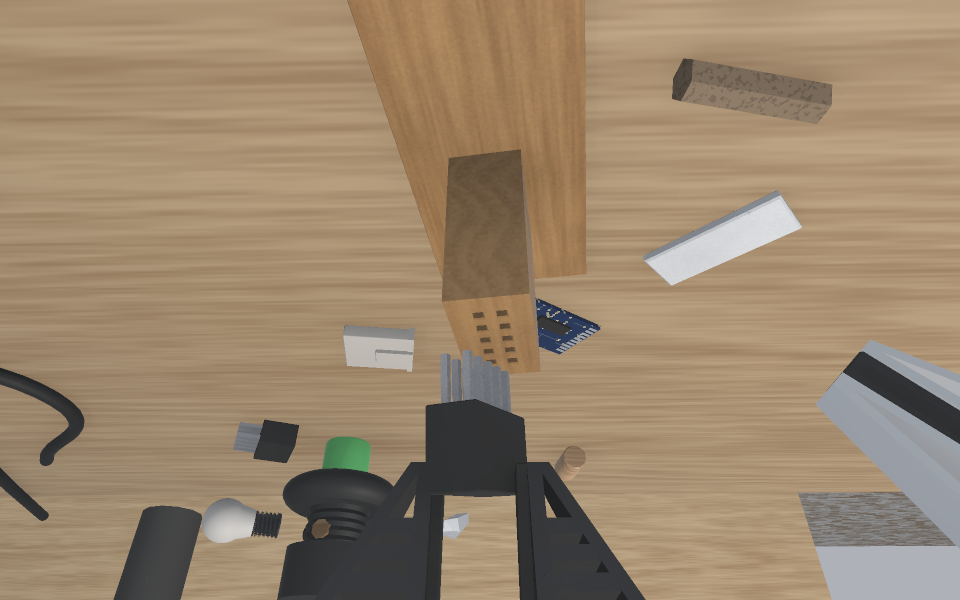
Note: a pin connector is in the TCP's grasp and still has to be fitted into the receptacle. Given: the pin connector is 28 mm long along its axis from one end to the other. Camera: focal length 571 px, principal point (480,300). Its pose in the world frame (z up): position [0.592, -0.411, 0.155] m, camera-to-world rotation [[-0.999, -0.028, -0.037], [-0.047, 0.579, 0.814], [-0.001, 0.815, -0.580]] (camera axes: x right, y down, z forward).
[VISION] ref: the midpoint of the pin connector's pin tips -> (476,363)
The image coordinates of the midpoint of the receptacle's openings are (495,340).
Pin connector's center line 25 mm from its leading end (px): (480,481)
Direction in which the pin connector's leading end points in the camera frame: [-0.04, -0.93, 0.36]
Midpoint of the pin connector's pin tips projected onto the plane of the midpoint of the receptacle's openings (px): (476,342)
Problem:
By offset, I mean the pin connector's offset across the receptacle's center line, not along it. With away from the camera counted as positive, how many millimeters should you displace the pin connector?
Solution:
-1 mm
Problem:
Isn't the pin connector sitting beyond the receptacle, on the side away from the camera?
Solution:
Yes
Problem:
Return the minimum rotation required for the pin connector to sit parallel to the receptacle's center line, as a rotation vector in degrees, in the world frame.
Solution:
[14, 3, 0]
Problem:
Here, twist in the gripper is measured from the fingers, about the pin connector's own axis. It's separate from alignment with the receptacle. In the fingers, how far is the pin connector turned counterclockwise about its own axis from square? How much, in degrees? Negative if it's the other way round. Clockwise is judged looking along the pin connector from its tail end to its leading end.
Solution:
25
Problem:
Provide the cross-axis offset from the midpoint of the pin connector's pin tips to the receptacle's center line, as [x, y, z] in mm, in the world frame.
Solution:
[-4.2, -1.2, 0.0]
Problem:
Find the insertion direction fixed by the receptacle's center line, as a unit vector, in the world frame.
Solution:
[0.00, 0.00, -1.00]
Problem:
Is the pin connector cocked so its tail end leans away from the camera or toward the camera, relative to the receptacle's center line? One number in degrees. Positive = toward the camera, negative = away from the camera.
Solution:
-14
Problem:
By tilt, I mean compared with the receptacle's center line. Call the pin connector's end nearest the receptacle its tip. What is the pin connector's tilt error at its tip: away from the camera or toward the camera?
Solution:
The tip is off by 14° toward the camera.
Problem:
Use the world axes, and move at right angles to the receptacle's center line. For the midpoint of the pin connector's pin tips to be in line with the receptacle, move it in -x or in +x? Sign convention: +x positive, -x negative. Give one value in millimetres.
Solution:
-4
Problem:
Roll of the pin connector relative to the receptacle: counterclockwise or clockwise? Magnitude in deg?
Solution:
Counterclockwise, 16 degrees
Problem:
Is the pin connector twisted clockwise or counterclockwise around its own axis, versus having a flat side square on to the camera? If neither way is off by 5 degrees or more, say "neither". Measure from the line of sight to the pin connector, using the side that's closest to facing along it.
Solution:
Counterclockwise
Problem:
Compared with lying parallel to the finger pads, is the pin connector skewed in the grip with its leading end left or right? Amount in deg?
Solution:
Left, 2 degrees
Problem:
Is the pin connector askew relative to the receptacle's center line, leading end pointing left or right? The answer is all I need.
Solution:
Left
